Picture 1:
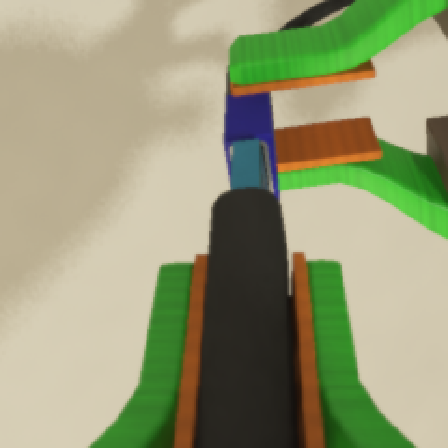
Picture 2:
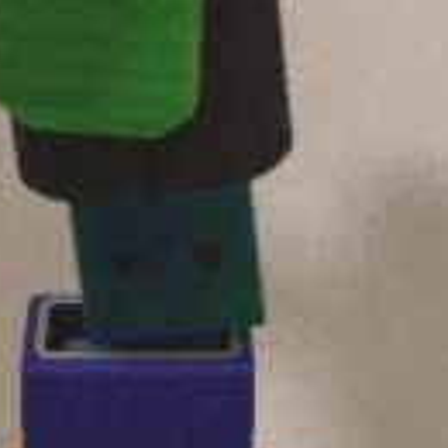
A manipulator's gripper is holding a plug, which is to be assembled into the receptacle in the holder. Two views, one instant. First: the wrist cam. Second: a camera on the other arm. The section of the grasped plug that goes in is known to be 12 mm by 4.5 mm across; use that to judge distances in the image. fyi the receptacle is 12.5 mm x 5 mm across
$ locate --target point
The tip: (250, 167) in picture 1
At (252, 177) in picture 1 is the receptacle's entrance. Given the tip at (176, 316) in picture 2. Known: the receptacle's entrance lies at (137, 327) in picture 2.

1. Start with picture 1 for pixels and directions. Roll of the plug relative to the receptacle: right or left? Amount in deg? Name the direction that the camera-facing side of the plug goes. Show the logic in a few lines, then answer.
Across its tip, its midline runs from (237, 168) to (264, 165)
Matched to the receptacle, that would run from (237, 168) to (264, 166)
So it's rolled about 1° left
Answer: Left, 1°

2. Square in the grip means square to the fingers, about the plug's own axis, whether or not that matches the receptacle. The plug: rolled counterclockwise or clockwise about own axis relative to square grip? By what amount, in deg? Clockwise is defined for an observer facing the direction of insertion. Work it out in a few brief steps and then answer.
Across its tip, its midline runs from (237, 168) to (264, 165)
Square in the fingers, that would run from (237, 167) to (264, 167)
So it's rolled about 8° counterclockwise
Answer: Counterclockwise, 8°

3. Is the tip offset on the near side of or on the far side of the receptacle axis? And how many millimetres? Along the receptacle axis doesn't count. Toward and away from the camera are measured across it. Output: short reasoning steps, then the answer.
Picture 1: tip at (250, 167), receptacle at (252, 177)
Picture 2: tip at (176, 316), receptacle at (137, 327)
Let g be the gap along the axis, d the offset away from picture 1's camera, and s the offset to the right in picture 1
s ≈ -0.2 mm
In picture 1 it looks -1.5 mm out along the axis: 0.63 g + 0.78 d = -1.5
In picture 2 it looks 2.6 mm across the axis (right is positive): -0.99 d - 0.1 s = 2.6
Solving: g = 0.8 mm, d = -2.6 mm
Answer: Near side, 2.6 mm

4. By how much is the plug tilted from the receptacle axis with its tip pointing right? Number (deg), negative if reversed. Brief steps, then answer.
Tip at (250, 167)
30 mm back along its center line: (249, 355)
If it were straight, that would be at (253, 333)
The difference has a component of 4.3 px left
At about 8.29 px/mm, that's 4.3 / 8.29 = 0.5 mm
Its rear end leans asin(0.5 / 30) = 1° that way, so its tip points right
Answer: 1

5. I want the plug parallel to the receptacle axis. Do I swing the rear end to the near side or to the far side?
Near side

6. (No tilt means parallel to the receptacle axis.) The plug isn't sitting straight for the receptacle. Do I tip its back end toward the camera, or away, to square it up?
Toward
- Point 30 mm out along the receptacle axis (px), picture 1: (255, 343)
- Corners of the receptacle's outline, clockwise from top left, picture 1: (233, 147), (263, 143), (271, 205), (242, 209)
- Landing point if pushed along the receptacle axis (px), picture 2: (176, 328)
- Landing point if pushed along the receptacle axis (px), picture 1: (250, 163)
